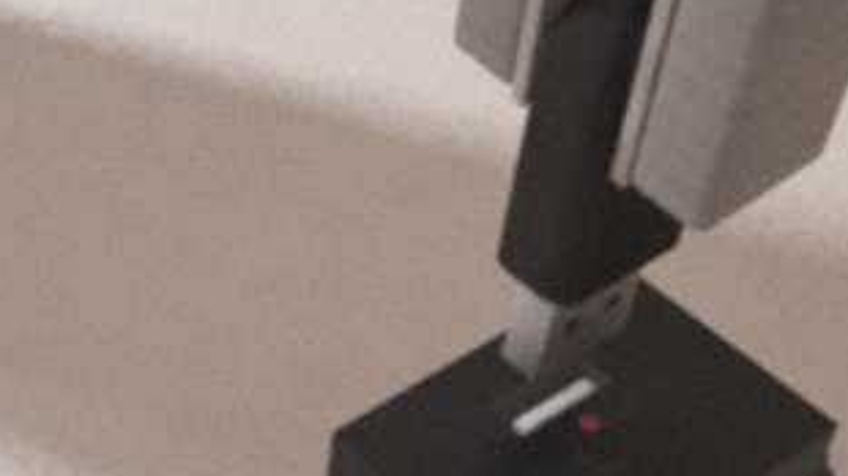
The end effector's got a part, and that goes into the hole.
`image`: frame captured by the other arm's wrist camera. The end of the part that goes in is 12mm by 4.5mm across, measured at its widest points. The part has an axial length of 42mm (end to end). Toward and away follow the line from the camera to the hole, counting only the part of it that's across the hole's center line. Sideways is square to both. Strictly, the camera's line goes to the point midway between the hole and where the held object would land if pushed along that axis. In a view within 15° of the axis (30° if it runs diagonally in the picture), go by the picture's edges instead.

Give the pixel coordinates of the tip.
[562, 342]
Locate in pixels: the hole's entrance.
[549, 392]
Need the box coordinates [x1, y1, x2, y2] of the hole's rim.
[485, 351, 612, 436]
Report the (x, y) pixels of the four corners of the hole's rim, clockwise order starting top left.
[485, 405], [576, 351], [612, 380], [522, 436]
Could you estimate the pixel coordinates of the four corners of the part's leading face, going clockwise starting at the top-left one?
[500, 355], [589, 302], [625, 329], [534, 384]
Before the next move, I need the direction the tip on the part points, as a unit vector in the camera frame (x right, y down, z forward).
[0.00, 0.70, 0.72]
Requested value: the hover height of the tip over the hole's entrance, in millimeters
7 mm
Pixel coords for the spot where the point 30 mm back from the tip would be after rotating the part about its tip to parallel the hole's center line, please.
[630, 89]
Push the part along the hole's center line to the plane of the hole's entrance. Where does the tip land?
[549, 392]
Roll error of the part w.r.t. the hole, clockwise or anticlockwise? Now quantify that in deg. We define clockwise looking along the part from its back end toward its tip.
0°
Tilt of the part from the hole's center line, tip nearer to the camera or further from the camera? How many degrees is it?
0°
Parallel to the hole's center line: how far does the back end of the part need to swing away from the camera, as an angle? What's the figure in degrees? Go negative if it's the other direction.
0
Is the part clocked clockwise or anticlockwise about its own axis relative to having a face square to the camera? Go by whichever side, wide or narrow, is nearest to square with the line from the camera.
clockwise
